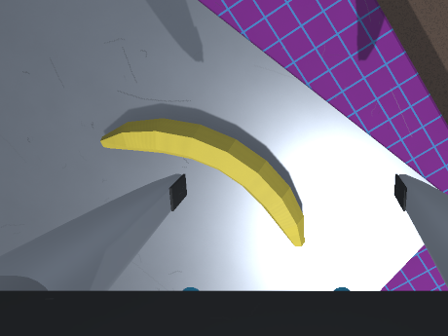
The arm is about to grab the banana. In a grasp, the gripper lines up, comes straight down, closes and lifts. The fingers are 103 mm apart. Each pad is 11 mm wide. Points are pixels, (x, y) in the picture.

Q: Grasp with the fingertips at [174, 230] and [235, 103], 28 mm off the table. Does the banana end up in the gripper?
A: No
